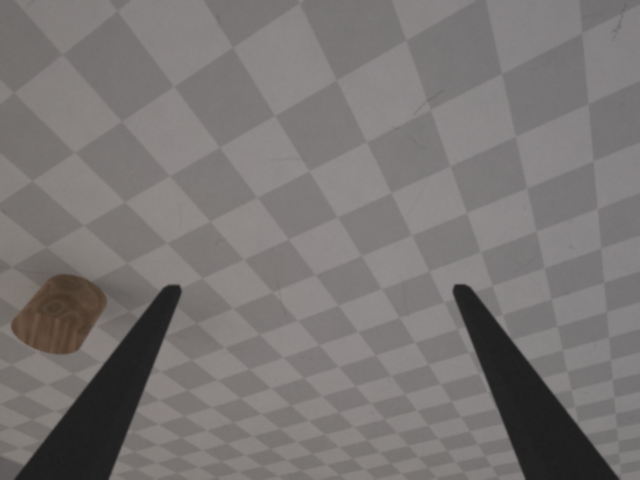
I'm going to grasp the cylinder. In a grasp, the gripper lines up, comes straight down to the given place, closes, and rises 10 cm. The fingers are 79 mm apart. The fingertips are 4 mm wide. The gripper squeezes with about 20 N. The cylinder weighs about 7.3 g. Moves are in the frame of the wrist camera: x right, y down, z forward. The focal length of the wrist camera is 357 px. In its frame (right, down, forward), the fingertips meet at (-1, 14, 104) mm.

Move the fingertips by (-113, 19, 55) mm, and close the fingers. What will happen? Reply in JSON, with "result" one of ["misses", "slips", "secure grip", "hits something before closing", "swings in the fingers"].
{"result": "secure grip"}
